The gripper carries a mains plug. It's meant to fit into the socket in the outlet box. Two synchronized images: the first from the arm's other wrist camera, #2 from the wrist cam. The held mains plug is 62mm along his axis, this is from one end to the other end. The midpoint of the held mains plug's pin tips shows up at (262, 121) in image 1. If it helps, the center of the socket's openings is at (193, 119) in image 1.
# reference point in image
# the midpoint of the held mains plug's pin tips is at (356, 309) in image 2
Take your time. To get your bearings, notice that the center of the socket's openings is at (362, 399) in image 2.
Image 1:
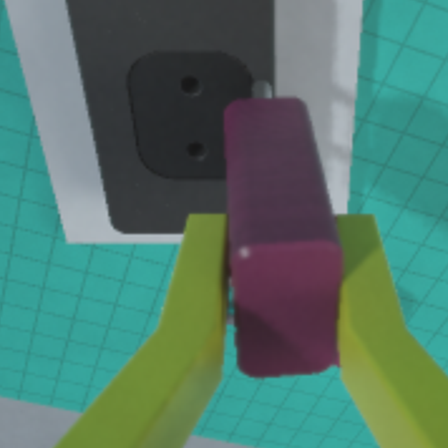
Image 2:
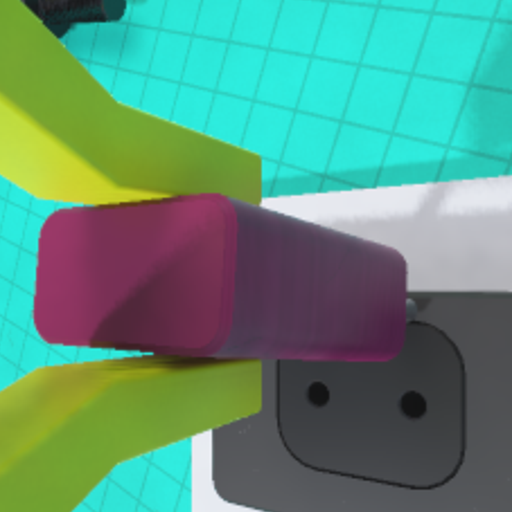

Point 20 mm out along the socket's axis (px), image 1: (184, 168)
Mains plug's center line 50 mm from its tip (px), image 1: (281, 268)
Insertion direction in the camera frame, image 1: [0.00, -0.59, 0.81]
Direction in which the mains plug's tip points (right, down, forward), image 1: [-0.09, -0.58, 0.81]
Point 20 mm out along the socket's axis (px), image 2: (307, 414)
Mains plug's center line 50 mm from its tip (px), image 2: (182, 283)
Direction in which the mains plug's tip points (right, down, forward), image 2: [0.65, 0.09, 0.75]
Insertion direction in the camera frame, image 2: [0.65, 0.00, 0.76]
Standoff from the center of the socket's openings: 1.5 mm
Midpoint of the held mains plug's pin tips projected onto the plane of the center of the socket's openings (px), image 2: (360, 308)
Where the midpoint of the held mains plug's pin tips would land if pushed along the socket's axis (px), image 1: (262, 118)

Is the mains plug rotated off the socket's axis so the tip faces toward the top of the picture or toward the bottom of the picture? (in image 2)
Down

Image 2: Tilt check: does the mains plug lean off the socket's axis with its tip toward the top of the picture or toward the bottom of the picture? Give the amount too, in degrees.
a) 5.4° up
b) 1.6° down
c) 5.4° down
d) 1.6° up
c
